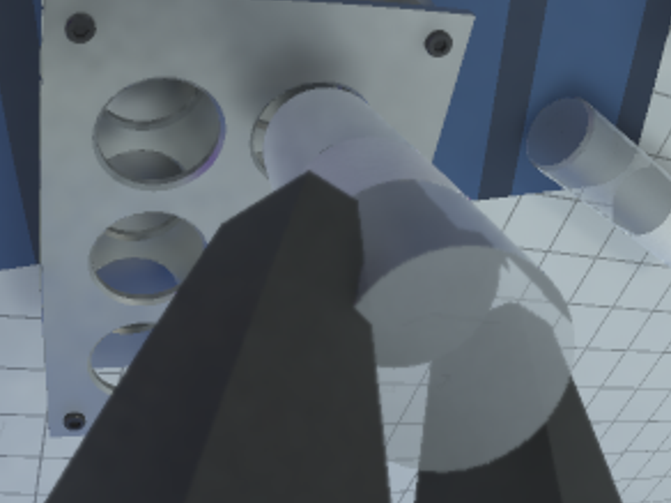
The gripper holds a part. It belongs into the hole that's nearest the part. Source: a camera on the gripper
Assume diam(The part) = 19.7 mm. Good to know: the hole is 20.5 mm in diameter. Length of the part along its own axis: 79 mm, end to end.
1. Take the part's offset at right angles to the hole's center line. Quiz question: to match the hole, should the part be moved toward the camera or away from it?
Away from it
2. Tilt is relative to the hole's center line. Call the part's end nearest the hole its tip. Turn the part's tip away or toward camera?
toward
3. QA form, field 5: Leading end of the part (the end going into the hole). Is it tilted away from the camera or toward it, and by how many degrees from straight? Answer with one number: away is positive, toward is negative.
23°
